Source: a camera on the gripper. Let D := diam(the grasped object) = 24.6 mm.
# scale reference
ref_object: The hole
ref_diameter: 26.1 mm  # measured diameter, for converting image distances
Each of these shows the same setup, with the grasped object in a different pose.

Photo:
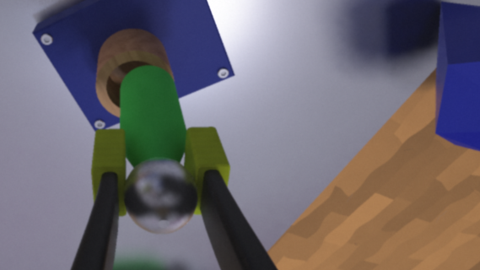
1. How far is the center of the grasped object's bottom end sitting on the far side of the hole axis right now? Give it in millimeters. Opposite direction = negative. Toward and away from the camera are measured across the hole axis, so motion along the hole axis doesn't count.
1.3

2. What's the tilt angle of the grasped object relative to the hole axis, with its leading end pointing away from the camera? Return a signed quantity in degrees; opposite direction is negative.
0

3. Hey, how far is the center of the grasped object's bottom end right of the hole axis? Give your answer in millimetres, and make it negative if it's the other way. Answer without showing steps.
5.4

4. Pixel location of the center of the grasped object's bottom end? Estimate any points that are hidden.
(147, 89)

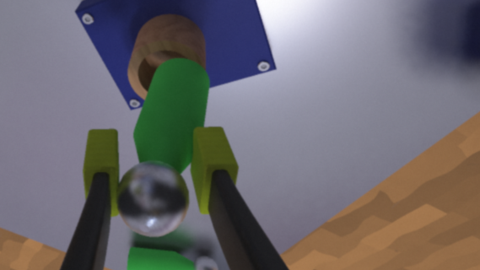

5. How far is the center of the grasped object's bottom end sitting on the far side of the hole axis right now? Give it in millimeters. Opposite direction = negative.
-1.2

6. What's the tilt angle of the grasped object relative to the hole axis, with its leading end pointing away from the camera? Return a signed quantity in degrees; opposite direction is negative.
0

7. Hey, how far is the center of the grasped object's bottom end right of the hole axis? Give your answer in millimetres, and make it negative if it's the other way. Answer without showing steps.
6.9

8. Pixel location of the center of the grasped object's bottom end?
(181, 82)

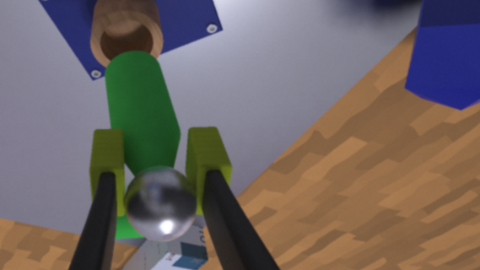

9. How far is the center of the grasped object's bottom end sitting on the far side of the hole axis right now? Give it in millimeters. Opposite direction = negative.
-0.9

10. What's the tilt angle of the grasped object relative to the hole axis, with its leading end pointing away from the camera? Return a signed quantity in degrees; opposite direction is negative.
-1

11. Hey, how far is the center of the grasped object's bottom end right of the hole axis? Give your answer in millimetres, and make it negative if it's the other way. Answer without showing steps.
2.4

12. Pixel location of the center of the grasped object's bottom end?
(132, 73)

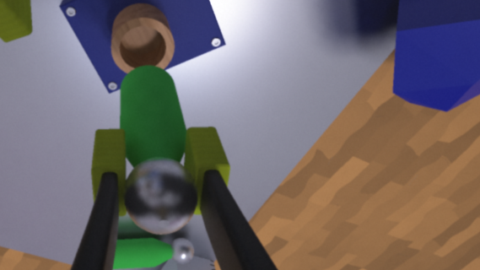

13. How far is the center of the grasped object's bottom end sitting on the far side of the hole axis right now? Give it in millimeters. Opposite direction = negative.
0.0

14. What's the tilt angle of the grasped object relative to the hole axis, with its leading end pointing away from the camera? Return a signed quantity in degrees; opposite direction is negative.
0

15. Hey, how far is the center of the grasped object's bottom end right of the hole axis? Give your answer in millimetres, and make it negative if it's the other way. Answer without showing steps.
0.0

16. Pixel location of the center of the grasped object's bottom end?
(147, 89)

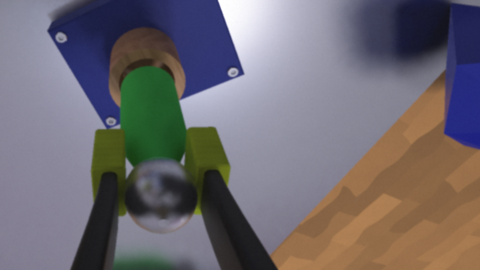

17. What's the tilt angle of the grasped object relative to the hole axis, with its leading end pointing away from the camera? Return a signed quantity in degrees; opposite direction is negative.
1

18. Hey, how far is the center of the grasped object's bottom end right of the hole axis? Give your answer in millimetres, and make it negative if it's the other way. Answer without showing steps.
0.1

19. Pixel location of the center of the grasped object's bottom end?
(148, 90)
